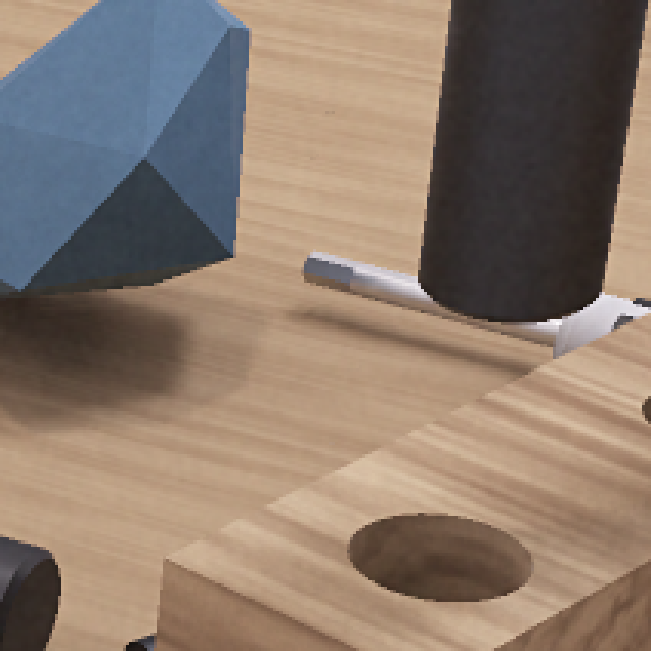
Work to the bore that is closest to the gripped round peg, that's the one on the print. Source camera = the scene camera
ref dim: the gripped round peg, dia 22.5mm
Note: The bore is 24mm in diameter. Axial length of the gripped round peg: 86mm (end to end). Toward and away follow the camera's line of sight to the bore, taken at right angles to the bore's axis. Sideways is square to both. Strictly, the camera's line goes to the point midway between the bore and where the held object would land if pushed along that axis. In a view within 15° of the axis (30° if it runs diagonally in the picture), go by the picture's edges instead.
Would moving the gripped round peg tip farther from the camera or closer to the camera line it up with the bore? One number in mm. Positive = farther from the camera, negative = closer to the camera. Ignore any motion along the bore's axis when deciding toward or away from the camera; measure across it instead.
-3.2
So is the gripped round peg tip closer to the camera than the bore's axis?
no
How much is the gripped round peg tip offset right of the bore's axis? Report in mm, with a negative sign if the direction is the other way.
2.9
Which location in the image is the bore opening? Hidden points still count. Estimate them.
(440, 556)
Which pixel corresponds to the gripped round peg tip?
(508, 291)
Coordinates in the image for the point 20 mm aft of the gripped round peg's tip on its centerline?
(529, 143)
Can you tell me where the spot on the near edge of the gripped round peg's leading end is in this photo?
(502, 323)
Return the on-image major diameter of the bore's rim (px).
187
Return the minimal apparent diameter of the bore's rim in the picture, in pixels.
87
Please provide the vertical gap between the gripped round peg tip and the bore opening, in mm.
37.9
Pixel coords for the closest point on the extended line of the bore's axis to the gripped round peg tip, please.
(482, 299)
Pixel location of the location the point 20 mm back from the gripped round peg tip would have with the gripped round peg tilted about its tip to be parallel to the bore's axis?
(533, 144)
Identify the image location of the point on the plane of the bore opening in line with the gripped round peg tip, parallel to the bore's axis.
(464, 548)
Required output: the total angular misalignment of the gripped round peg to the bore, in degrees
2
